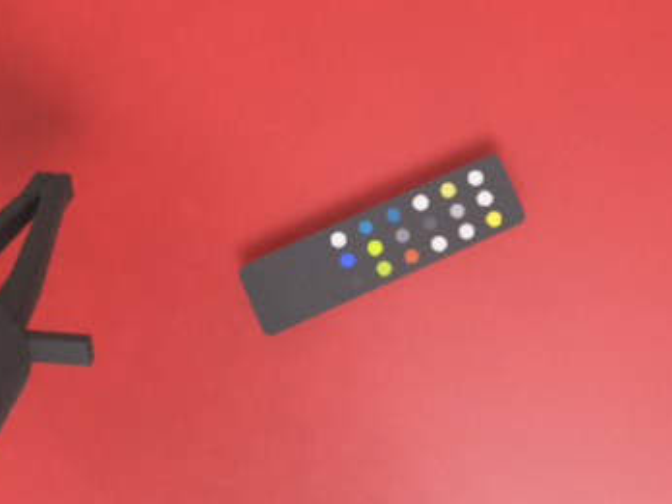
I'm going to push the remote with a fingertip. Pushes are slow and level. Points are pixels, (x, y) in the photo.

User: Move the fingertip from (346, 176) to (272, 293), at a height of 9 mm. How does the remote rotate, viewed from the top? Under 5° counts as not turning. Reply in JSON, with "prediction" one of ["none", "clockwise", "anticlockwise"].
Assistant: {"prediction": "anticlockwise"}
